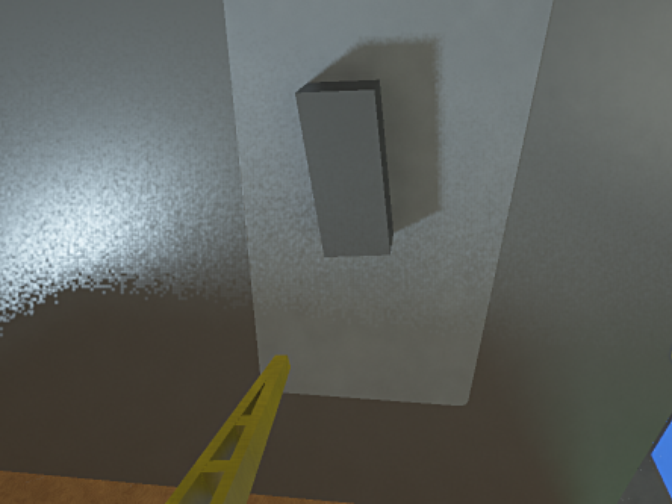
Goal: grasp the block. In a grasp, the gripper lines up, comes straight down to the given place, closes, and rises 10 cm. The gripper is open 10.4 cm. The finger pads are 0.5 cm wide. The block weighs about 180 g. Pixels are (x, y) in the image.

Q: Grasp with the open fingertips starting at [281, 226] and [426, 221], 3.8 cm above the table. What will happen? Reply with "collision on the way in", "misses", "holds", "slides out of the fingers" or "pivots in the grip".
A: misses
